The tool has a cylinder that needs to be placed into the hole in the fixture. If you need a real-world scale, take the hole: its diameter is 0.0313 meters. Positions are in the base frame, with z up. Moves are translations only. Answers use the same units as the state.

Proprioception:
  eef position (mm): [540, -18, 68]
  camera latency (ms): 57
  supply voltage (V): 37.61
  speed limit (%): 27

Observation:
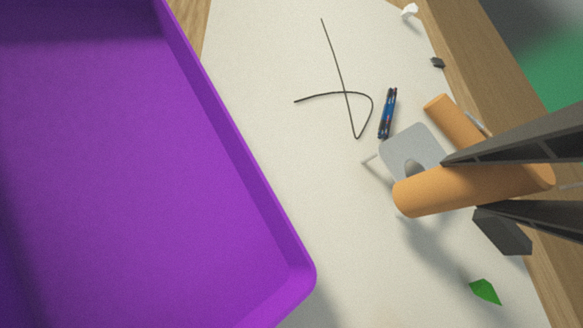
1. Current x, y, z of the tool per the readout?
[540, -18, 68]
